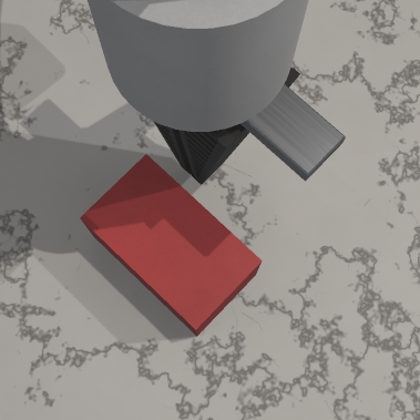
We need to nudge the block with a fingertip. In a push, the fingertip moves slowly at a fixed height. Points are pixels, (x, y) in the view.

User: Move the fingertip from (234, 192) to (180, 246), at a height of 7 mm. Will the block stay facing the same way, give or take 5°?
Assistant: Yes
